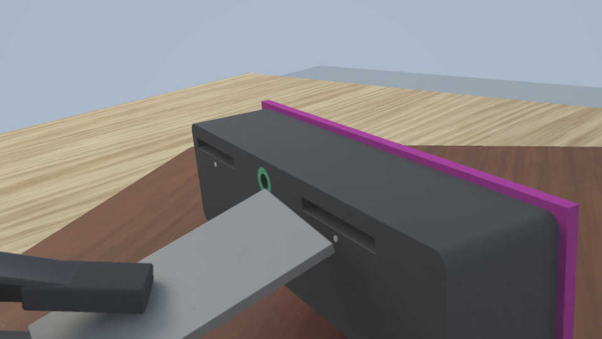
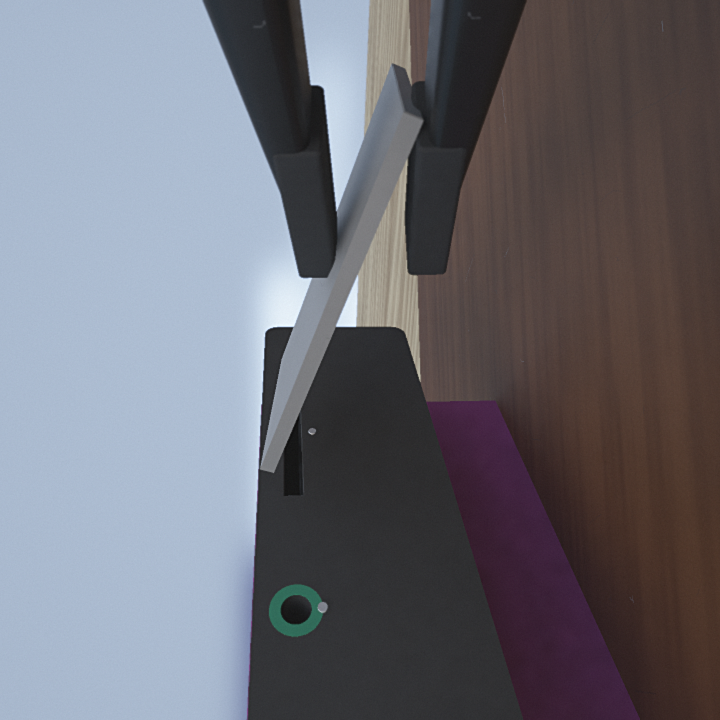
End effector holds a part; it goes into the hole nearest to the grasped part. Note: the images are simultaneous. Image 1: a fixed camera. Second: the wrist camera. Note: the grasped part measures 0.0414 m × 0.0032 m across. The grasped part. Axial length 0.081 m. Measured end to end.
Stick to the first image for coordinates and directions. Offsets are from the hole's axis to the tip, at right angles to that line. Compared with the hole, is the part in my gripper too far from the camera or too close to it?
It's too far from the camera.

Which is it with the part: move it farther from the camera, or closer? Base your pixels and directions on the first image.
Move it closer to the camera, 1.1 mm.

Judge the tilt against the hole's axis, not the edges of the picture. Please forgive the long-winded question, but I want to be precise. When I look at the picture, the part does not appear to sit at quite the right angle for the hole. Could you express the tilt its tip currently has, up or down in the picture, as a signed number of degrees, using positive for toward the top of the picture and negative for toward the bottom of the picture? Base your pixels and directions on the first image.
+14.2°

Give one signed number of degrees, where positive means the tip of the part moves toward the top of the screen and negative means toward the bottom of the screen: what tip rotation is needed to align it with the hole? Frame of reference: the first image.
-14.2

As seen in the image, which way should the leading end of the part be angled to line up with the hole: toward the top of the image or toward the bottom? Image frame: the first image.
bottom

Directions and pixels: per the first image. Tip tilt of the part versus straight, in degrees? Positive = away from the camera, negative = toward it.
-8.6°

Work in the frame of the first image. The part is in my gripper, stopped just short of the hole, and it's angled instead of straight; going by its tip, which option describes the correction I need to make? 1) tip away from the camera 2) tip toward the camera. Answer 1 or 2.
1

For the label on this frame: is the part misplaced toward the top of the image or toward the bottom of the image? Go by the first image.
Top

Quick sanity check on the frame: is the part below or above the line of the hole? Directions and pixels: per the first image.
Above
